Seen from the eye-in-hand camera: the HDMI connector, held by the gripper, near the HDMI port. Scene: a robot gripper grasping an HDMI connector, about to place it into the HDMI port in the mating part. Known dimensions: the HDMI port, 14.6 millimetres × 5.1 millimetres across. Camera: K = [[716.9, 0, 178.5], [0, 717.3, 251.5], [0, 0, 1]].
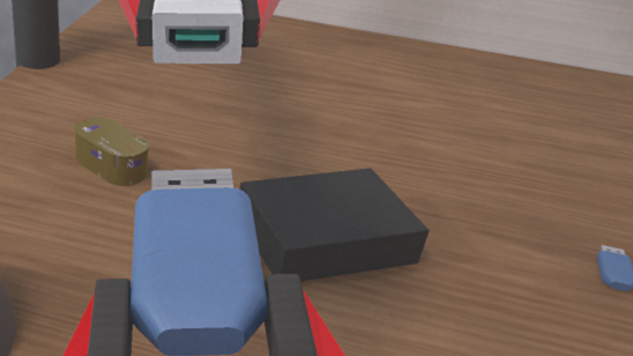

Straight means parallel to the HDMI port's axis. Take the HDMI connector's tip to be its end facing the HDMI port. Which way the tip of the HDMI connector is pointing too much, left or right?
It points too much to the left.

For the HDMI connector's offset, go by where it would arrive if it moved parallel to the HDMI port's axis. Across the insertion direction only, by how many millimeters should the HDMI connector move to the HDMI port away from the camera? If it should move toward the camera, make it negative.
+1.5 mm
